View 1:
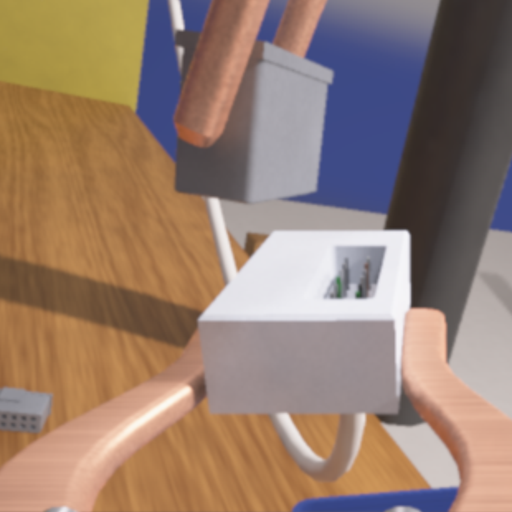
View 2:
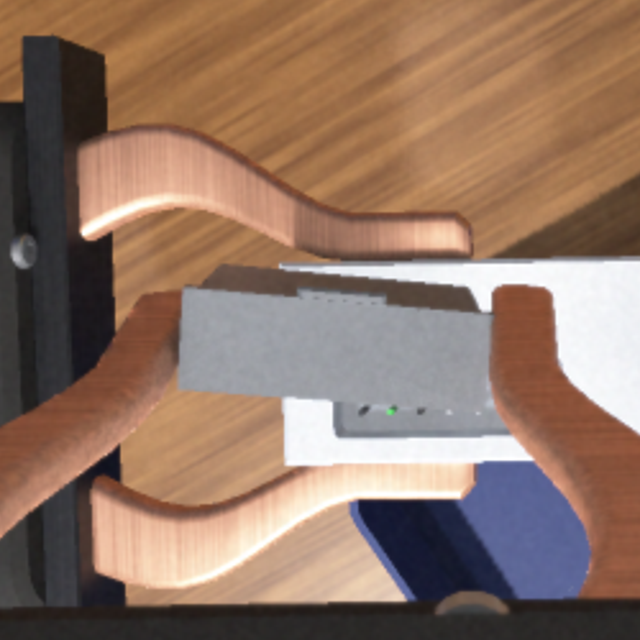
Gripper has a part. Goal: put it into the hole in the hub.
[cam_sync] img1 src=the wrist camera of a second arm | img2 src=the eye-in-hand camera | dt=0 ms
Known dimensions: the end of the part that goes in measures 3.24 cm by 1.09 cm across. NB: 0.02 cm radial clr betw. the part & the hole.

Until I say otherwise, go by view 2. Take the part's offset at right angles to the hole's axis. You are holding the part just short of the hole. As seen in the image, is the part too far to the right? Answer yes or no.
No
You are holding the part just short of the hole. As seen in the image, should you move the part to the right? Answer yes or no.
Yes
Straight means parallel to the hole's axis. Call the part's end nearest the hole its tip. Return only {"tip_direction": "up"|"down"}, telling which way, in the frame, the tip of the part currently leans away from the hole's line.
{"tip_direction": "up"}
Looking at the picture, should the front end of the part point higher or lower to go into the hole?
lower
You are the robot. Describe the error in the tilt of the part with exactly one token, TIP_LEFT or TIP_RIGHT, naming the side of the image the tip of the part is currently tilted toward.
TIP_LEFT
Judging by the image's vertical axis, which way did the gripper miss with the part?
Up
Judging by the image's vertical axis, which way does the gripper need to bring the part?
Down
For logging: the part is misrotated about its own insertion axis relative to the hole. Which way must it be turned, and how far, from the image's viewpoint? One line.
counterclockwise 7 degrees
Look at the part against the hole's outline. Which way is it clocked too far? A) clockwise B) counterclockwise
A
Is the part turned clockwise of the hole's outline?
Yes.
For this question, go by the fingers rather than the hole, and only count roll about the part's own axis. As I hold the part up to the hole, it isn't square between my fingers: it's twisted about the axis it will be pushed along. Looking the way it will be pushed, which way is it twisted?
Clockwise
